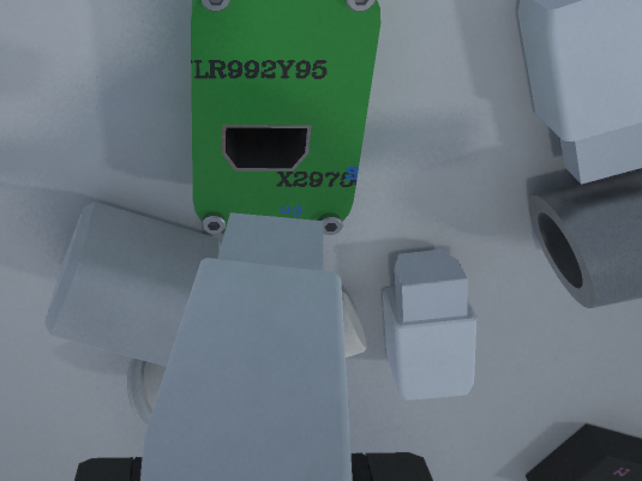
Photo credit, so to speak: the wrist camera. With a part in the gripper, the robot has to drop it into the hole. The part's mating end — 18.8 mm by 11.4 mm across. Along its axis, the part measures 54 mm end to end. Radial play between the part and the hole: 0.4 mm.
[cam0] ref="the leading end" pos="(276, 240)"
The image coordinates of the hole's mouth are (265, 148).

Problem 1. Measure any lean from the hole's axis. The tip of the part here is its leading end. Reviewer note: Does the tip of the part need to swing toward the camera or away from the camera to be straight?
The tip needs to swing 13° toward the camera.
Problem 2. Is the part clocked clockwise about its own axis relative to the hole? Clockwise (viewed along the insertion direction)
no
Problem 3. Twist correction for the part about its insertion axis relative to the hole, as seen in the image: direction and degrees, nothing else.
clockwise 4°
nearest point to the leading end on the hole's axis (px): (277, 222)
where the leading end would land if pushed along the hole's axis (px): (264, 164)
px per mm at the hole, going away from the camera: 3.3
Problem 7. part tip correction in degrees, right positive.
-10
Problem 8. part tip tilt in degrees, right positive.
10
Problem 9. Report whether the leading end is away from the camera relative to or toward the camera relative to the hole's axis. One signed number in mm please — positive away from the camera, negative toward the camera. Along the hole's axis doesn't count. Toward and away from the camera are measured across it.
5
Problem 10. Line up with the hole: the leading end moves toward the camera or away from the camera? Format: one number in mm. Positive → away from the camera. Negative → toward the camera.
-5
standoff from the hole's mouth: 24 mm
